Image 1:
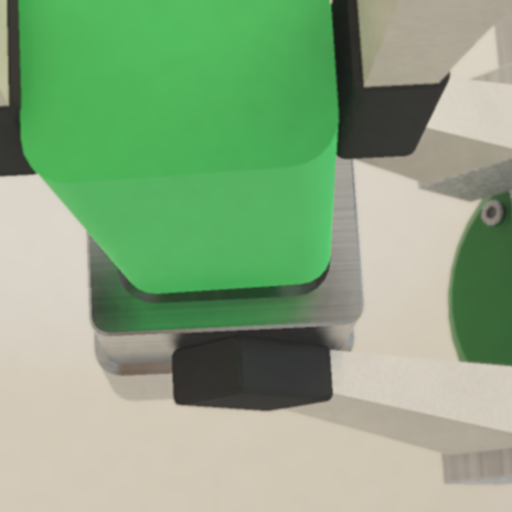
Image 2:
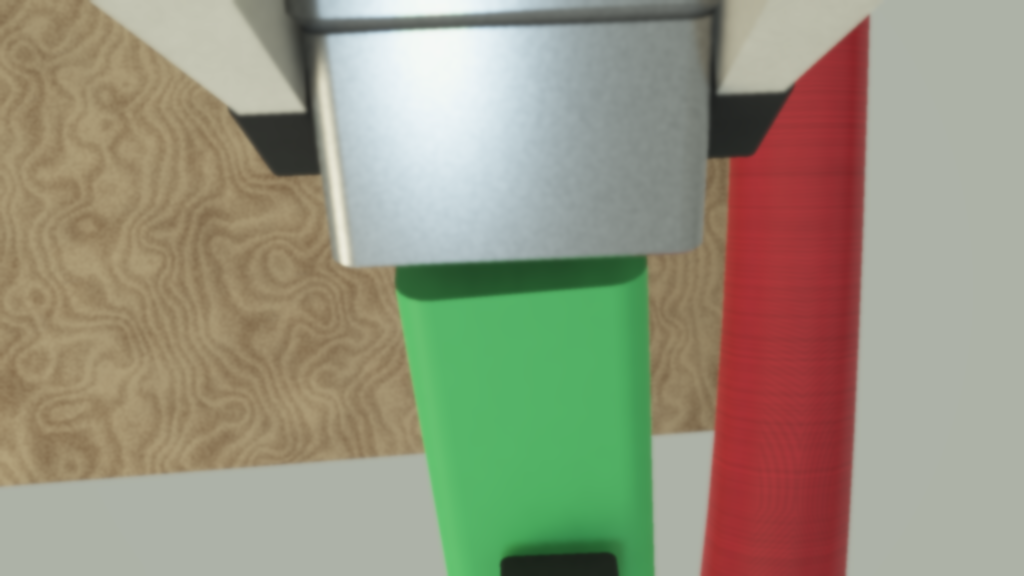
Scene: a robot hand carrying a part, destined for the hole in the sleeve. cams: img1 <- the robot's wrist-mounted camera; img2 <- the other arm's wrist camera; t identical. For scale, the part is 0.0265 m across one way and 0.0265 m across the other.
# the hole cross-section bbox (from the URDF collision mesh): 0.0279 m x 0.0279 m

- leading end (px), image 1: [222, 187]
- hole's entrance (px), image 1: [220, 197]
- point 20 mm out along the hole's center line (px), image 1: [221, 147]
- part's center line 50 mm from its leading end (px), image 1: [181, 52]
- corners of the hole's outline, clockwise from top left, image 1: [111, 102], [318, 92], [332, 294], [118, 305]
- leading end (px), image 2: [518, 224]
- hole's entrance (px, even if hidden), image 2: [514, 182]
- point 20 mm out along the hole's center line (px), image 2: [520, 336]
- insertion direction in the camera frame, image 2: [-0.04, -0.86, -0.51]
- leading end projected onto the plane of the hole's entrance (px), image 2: [516, 182]
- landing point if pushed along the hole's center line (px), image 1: [222, 198]
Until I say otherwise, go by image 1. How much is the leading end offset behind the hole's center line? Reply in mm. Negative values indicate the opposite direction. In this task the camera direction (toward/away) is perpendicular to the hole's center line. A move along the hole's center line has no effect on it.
-0.2
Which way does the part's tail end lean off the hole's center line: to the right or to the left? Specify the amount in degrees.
left, 4.7 degrees
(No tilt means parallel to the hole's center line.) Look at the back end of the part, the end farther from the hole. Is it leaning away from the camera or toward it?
Toward it
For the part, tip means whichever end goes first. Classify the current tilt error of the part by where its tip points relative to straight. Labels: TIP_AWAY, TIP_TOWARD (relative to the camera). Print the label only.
TIP_AWAY
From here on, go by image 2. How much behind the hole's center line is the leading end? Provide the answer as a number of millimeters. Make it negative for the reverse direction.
-0.2
